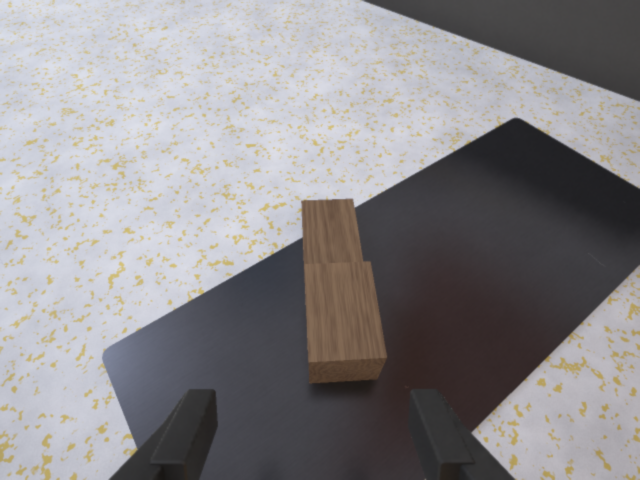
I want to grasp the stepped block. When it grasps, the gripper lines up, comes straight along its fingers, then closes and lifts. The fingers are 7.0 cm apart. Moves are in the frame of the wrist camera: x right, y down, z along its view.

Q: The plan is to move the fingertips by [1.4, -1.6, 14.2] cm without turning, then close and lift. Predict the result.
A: It's held firmly, and lifts cleanly.
